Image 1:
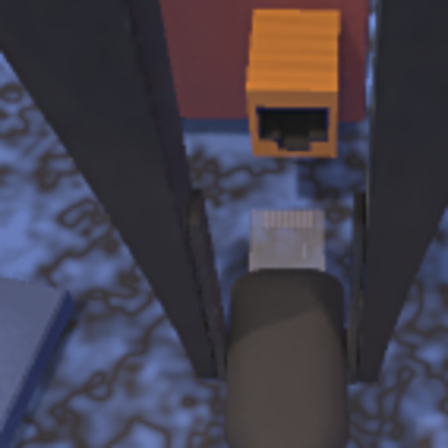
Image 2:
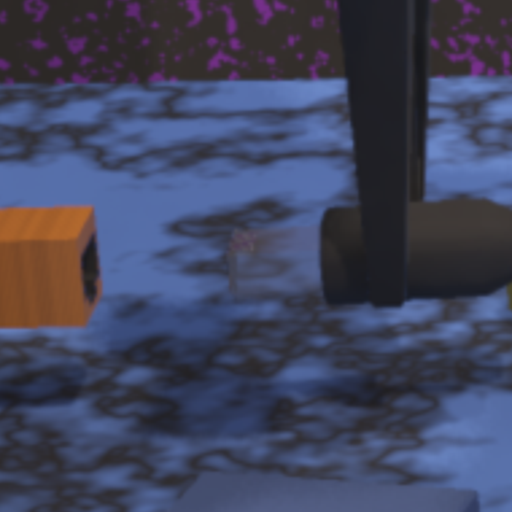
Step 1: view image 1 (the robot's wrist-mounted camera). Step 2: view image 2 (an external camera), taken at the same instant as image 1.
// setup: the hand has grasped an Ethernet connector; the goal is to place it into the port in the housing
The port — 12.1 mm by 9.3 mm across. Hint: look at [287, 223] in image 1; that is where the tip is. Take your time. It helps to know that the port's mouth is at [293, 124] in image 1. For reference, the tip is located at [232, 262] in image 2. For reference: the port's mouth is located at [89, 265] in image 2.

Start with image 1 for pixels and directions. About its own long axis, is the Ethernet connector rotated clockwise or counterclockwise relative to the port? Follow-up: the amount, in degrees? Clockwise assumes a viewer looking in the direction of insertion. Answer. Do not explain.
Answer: 0°
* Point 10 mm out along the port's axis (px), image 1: [290, 165]
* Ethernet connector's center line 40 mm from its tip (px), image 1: [287, 432]
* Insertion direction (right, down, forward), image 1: [0.01, -0.87, 0.50]
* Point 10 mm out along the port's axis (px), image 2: [151, 264]
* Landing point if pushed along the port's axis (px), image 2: [90, 266]
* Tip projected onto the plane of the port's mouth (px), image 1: [293, 125]
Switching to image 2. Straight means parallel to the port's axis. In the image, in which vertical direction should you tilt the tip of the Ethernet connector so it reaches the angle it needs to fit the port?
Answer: Up
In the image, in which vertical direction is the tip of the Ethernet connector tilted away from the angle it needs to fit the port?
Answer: Down
